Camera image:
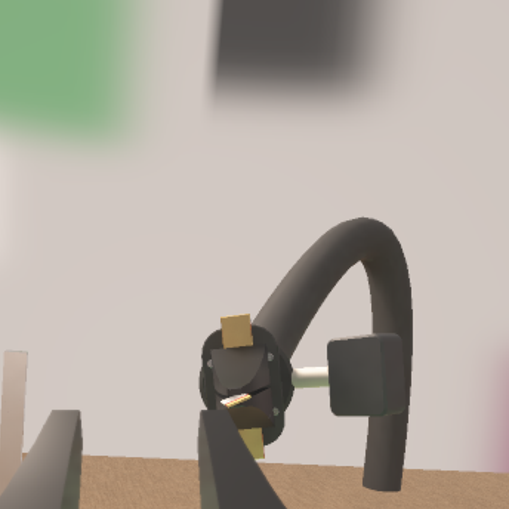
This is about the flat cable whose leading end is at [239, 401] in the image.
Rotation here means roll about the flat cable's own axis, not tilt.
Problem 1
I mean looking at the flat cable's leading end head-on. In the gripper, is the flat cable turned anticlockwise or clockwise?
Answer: anticlockwise

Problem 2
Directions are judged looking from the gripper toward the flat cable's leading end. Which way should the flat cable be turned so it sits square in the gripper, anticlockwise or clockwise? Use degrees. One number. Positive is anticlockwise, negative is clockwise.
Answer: 16
